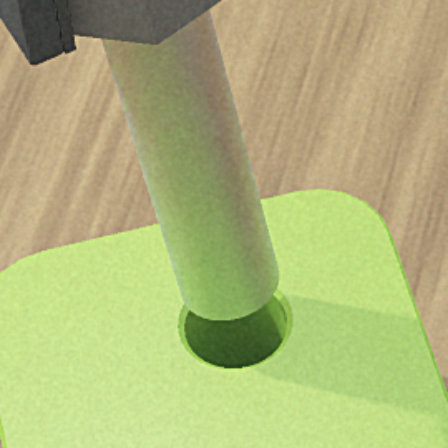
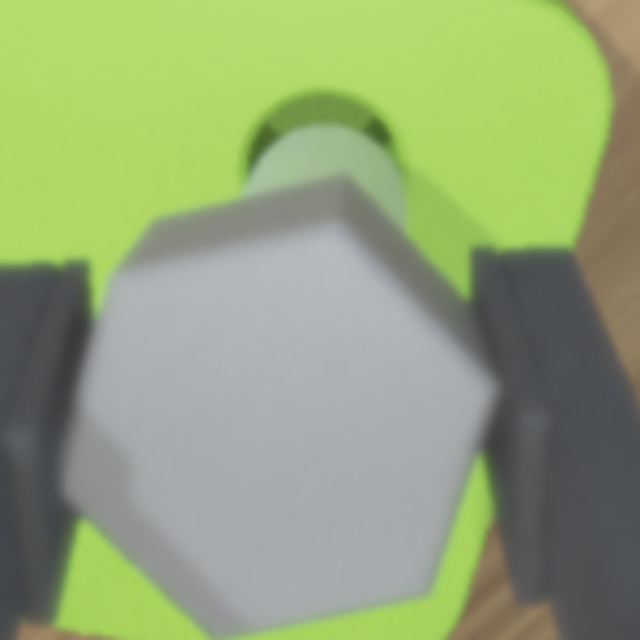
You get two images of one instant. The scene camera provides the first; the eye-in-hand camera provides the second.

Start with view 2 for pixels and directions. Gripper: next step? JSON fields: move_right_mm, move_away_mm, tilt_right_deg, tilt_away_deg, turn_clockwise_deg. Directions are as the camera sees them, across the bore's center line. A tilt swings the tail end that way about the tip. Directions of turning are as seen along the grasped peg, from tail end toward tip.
{"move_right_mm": 0.0, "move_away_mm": -0.1, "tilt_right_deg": 3, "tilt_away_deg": 9, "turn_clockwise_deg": 0}
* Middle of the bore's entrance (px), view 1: [235, 321]
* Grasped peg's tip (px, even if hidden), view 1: [231, 287]
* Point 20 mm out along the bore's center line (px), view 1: [225, 239]
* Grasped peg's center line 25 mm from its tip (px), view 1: [196, 165]
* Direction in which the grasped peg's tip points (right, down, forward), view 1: [0.15, 0.72, 0.68]
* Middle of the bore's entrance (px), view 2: [324, 172]
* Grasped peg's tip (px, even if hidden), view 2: [326, 201]
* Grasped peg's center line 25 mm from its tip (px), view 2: [315, 253]
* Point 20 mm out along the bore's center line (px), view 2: [329, 242]
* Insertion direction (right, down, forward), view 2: [-0.06, -0.41, 0.91]
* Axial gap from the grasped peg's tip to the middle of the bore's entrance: 8.7 mm
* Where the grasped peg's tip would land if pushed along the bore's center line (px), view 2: [324, 173]
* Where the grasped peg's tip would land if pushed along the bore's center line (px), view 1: [235, 322]

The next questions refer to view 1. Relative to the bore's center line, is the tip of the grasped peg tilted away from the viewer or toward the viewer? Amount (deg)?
7° toward

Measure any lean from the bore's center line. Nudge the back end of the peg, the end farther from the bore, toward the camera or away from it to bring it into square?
Toward the camera
